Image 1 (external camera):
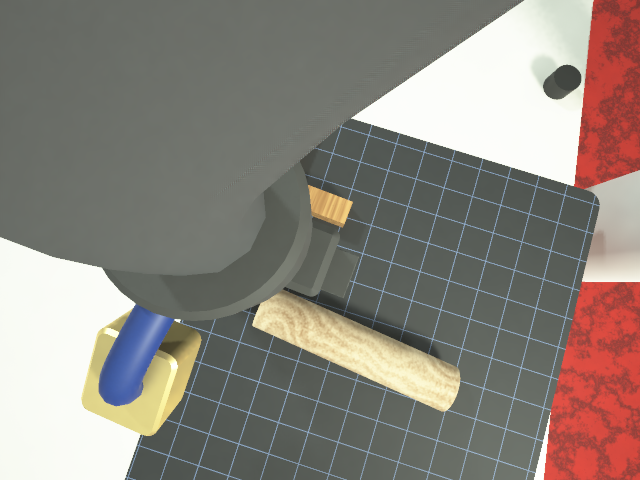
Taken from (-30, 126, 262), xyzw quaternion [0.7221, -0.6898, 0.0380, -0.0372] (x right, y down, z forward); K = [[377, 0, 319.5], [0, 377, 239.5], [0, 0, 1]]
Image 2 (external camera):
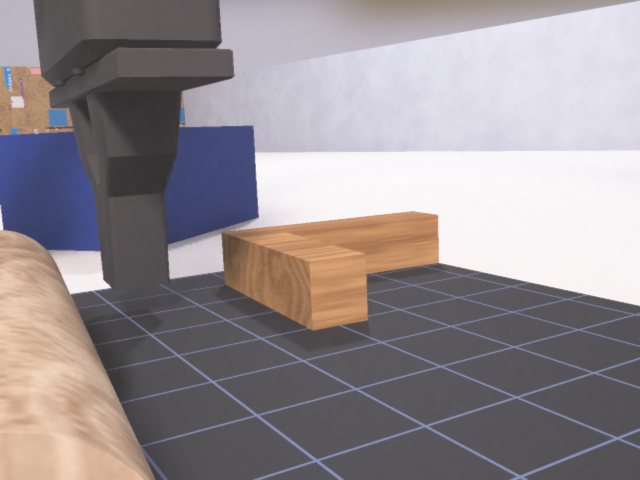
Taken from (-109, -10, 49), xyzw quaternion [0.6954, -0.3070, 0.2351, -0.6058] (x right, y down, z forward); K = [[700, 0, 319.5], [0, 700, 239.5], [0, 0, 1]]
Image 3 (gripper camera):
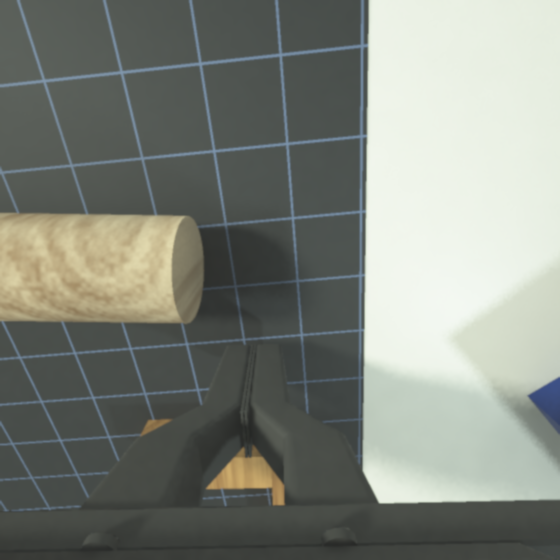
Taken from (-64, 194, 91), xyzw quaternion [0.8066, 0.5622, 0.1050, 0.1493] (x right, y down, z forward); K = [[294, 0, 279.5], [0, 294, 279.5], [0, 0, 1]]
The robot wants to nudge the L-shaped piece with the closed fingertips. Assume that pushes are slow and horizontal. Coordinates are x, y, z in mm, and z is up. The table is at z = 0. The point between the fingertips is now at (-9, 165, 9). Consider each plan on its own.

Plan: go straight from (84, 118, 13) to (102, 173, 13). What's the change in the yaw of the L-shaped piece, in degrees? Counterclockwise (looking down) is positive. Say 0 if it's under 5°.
40

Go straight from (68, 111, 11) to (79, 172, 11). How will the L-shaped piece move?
It slides, and turns counterclockwise by about 45° (seen from above).

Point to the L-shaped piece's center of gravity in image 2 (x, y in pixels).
(321, 257)
